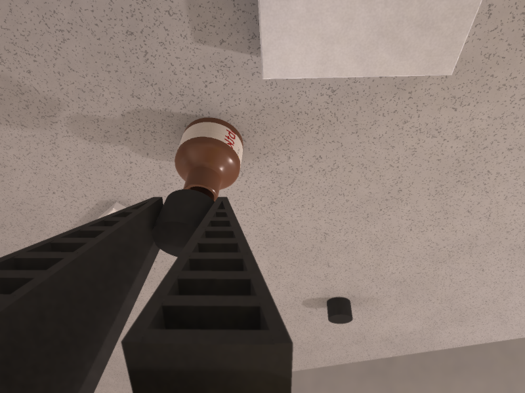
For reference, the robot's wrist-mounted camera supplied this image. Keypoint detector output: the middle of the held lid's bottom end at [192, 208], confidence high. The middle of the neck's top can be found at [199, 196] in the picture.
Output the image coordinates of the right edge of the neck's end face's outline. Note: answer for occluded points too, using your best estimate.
[217, 200]
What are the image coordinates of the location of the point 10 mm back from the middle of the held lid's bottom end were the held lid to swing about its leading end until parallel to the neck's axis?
[187, 228]
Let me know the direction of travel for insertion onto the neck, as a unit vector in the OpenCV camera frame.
[0.05, -0.74, 0.67]
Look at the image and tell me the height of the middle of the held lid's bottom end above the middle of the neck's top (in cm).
1.25
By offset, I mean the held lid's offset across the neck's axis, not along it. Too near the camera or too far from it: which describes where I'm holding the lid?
Too near the camera.
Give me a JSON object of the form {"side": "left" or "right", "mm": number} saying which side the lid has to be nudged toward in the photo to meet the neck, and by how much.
{"side": "right", "mm": 1.6}
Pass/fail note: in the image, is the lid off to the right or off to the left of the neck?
Off to the left
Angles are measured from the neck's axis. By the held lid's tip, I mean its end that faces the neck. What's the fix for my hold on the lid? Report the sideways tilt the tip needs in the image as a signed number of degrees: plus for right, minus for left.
-3°
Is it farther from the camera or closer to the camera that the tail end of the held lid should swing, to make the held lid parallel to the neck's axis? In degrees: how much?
2° farther
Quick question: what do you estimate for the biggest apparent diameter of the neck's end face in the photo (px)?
36
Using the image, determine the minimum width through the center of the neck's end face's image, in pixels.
23
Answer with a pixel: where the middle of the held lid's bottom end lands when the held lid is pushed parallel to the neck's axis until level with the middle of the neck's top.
[198, 186]
